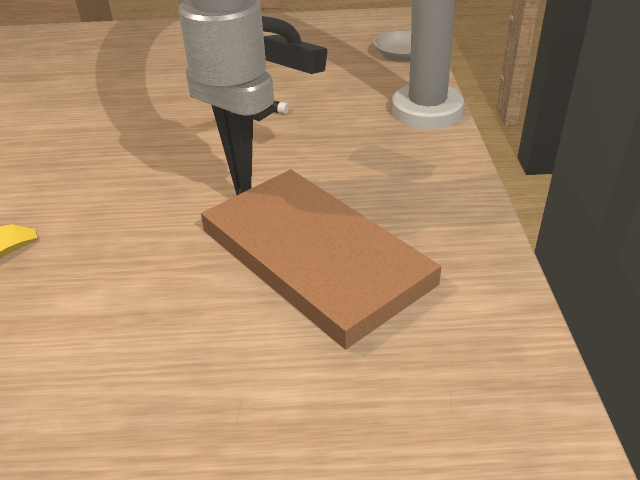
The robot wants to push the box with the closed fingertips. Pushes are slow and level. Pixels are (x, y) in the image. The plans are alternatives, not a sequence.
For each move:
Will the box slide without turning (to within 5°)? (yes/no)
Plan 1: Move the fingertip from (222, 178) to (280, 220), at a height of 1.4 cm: yes
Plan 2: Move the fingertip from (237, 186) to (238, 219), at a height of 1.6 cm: no
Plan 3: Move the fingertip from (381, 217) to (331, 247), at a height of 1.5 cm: no
